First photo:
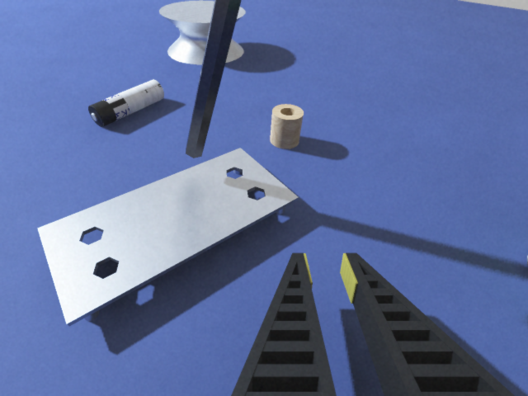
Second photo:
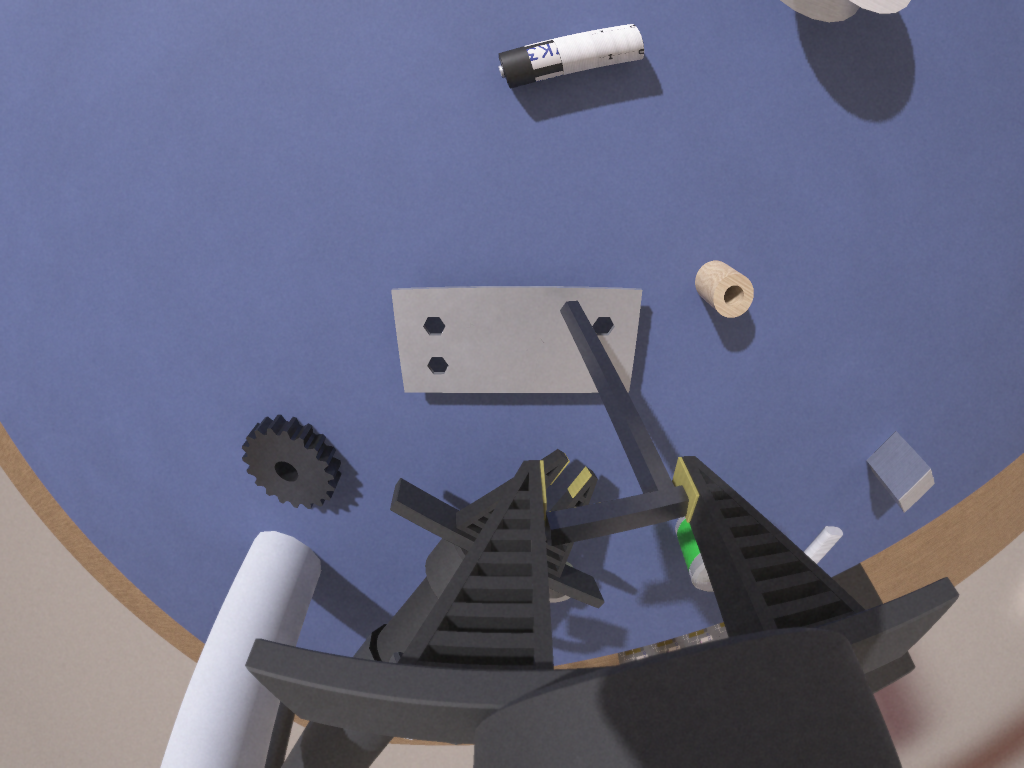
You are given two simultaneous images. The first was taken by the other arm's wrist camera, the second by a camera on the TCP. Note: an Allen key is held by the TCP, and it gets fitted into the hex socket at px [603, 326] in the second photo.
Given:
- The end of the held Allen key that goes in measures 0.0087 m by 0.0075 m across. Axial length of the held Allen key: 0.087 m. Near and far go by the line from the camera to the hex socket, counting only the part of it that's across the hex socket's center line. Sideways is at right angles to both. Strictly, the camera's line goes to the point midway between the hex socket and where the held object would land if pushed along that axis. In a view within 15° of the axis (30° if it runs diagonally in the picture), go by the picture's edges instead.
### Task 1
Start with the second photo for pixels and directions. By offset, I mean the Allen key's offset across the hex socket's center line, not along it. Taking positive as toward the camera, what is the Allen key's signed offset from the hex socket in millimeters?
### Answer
+16.7 mm
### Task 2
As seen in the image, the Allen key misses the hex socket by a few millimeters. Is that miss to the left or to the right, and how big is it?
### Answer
To the left, 9.2 mm
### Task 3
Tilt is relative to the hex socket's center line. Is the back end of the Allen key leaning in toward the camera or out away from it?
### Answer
away
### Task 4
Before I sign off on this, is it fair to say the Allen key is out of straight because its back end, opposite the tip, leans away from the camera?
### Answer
Yes
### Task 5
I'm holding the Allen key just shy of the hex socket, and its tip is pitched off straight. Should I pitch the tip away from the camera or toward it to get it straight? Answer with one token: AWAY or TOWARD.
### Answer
AWAY
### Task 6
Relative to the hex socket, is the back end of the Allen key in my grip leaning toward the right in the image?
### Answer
Yes
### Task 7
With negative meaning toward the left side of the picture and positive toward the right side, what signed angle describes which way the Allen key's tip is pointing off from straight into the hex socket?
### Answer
-5°
